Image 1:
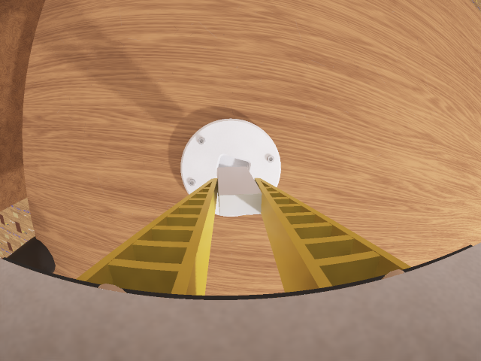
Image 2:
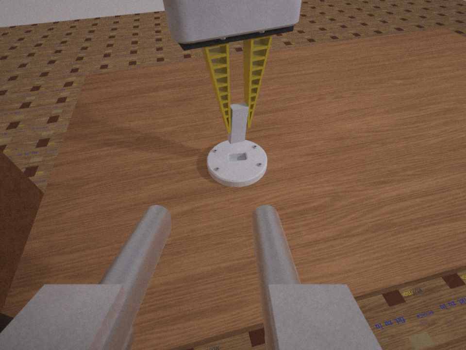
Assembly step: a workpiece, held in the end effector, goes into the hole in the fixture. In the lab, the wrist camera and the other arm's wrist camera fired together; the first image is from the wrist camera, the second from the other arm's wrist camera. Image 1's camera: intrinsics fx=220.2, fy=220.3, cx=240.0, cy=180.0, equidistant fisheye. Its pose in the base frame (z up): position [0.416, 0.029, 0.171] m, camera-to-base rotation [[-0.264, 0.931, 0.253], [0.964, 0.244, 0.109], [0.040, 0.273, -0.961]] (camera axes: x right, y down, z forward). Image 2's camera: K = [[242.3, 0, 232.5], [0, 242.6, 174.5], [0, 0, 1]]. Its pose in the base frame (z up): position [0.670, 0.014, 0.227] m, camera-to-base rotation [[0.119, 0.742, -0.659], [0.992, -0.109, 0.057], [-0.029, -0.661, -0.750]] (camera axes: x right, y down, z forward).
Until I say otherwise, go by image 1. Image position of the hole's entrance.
(233, 167)

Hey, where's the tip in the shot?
(231, 174)

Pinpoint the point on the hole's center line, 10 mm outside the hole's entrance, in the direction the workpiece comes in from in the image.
(233, 170)

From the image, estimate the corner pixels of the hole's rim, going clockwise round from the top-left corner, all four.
(221, 154), (249, 162), (245, 179), (216, 171)

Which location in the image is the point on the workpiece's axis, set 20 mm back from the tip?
(235, 184)

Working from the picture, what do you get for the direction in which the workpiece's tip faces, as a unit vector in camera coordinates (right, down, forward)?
[-0.12, -0.30, 0.95]

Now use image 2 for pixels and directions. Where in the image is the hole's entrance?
(237, 156)

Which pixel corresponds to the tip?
(236, 140)

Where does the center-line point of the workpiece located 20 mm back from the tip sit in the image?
(237, 126)

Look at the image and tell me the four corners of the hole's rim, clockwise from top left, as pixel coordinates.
(228, 153), (245, 151), (246, 159), (229, 160)

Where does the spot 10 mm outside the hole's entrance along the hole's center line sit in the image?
(237, 150)

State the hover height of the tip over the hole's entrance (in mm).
26.5

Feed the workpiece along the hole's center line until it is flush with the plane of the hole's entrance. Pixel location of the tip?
(236, 156)

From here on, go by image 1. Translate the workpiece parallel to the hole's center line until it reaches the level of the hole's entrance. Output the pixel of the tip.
(231, 165)

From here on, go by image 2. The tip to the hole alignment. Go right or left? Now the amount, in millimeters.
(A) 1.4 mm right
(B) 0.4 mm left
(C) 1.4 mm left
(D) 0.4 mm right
A

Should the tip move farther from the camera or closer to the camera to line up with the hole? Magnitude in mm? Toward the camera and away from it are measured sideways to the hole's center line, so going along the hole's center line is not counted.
0.6 mm closer

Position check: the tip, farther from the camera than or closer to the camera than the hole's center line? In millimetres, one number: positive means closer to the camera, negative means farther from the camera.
-0.6

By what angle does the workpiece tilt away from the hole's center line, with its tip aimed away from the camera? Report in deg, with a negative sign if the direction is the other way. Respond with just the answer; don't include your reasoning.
0

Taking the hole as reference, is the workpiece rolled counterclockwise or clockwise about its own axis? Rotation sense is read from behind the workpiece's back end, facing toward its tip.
Counterclockwise

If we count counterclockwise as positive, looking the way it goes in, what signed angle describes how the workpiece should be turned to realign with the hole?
-15°

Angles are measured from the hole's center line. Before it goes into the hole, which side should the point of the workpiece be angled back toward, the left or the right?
It should be angled back toward the right.

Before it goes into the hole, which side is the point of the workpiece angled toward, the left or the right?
It's angled toward the left.

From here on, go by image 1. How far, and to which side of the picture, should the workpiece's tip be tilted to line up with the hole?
5° to the right
